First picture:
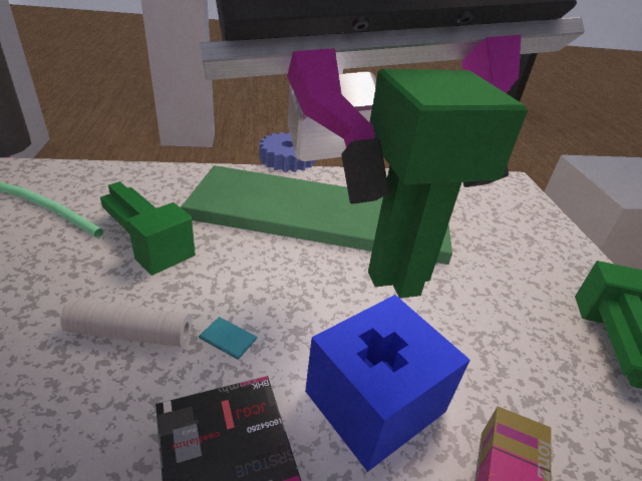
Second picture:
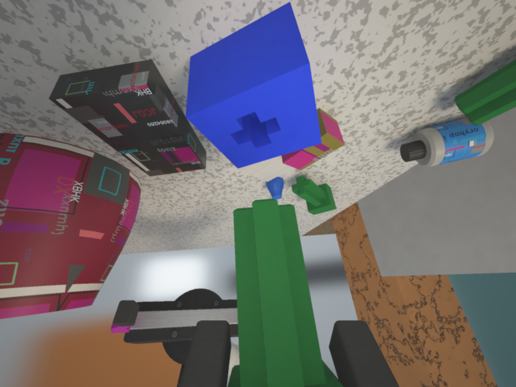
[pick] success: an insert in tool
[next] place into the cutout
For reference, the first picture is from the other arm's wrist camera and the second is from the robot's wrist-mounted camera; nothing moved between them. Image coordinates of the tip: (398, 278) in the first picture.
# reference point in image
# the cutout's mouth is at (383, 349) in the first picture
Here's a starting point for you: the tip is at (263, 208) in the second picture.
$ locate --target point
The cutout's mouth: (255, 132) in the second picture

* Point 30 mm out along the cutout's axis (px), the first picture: (396, 299)
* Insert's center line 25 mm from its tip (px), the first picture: (412, 225)
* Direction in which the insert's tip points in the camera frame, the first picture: [-0.09, 0.79, 0.60]
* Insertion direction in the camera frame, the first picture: [-0.09, 0.79, 0.60]
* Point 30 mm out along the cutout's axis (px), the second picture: (262, 189)
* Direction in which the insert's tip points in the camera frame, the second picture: [-0.09, -0.91, 0.40]
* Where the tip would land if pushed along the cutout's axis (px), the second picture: (254, 129)
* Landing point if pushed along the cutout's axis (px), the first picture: (380, 346)
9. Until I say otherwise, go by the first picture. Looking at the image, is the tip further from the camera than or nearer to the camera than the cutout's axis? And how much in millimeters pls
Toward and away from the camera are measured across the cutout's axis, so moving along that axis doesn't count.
1 mm further
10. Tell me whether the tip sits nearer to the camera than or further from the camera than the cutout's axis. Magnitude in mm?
1 mm further
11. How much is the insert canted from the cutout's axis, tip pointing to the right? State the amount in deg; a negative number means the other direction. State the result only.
0
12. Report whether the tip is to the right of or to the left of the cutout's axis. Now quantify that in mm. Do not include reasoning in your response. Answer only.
1 mm left
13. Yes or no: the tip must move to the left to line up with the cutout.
No
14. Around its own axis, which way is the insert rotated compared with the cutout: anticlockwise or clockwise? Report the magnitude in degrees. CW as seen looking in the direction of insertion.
23° clockwise
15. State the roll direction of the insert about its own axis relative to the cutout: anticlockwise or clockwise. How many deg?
23° clockwise
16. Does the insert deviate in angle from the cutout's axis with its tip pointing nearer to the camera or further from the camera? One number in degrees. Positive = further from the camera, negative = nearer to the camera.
0
